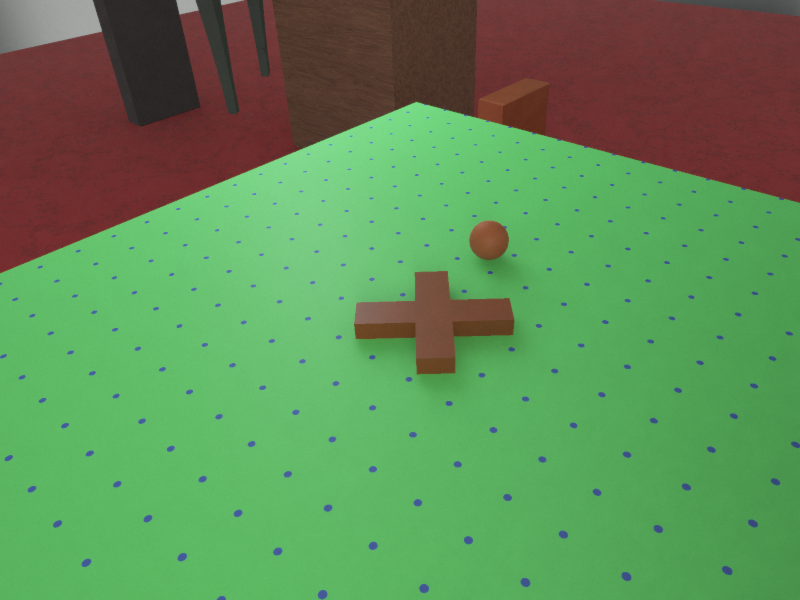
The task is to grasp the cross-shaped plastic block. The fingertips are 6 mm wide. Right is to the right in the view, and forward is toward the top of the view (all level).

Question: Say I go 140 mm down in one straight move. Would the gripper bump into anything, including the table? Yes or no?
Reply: No
